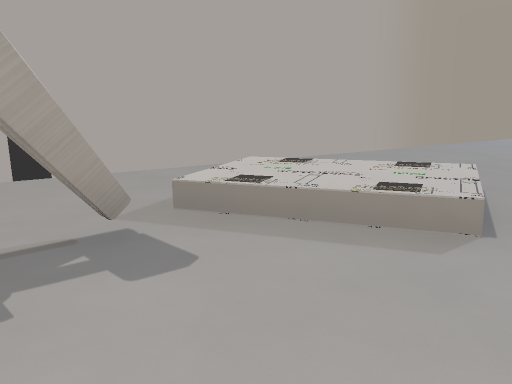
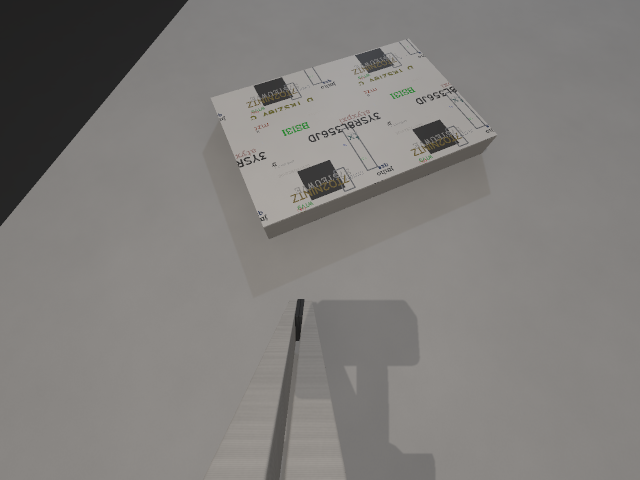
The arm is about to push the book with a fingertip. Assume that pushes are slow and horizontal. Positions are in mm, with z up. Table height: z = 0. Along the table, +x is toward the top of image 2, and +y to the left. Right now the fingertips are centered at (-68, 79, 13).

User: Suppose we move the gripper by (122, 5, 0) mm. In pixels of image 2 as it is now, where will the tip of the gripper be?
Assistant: (299, 144)

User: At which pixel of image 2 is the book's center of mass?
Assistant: (347, 126)

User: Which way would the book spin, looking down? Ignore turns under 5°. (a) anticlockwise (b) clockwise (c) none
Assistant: b
